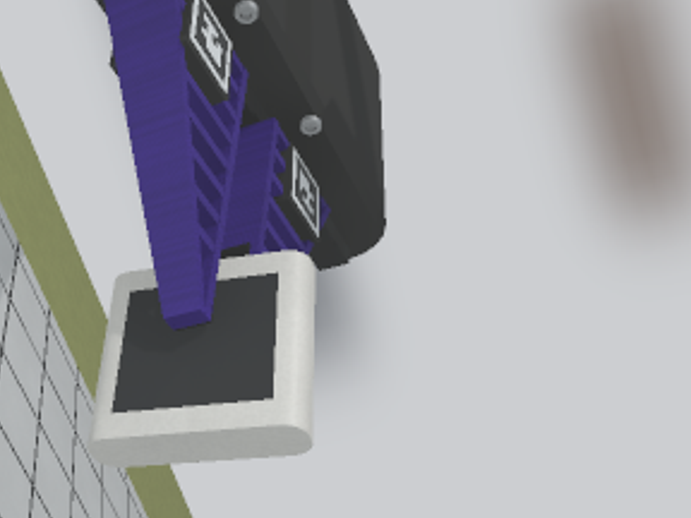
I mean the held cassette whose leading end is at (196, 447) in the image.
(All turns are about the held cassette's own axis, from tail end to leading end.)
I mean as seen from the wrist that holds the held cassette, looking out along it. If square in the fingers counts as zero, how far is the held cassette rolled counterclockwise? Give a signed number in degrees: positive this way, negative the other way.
11
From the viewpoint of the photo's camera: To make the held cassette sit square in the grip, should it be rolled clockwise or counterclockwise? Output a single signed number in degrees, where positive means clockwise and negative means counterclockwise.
-11
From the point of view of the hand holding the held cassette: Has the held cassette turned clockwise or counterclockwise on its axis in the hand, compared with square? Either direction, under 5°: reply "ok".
Counterclockwise
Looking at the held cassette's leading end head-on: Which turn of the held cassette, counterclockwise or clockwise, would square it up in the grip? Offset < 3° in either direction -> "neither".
Counterclockwise
